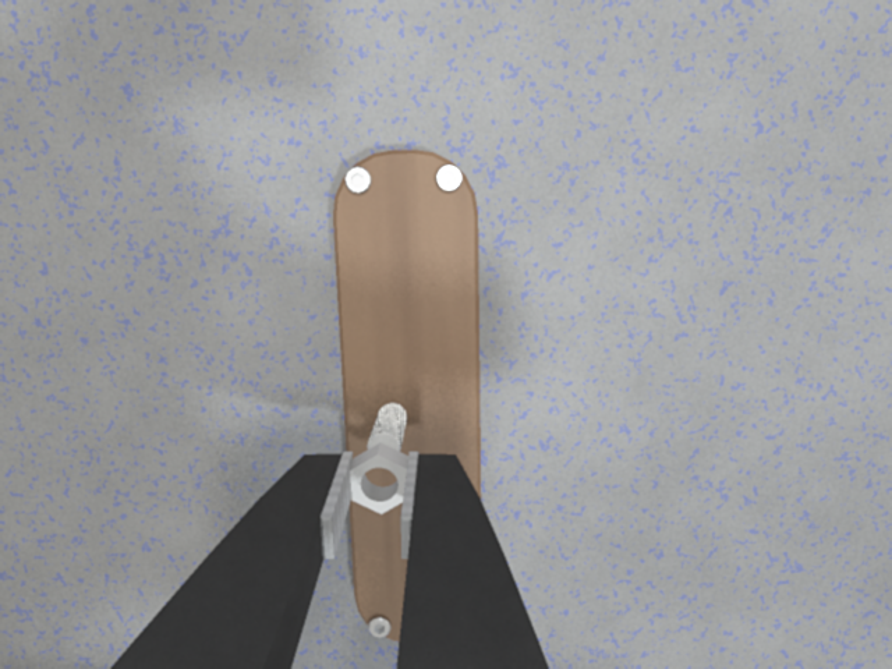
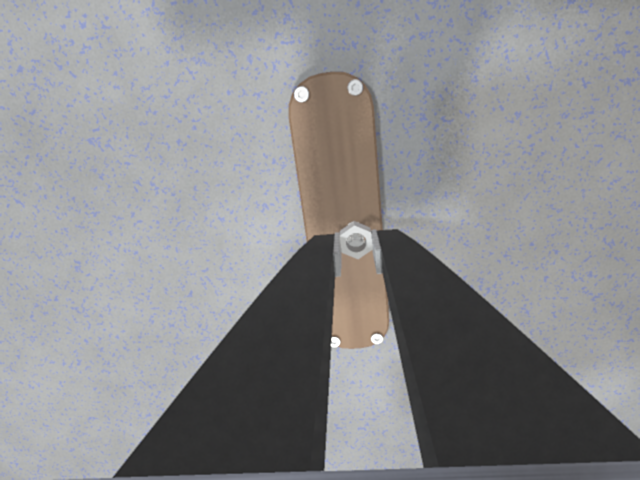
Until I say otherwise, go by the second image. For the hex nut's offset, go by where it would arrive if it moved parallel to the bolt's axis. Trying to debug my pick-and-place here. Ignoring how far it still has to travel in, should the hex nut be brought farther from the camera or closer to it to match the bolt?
Farther
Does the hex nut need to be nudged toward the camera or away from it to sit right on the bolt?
Away from it
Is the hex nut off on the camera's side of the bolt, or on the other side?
the camera's side
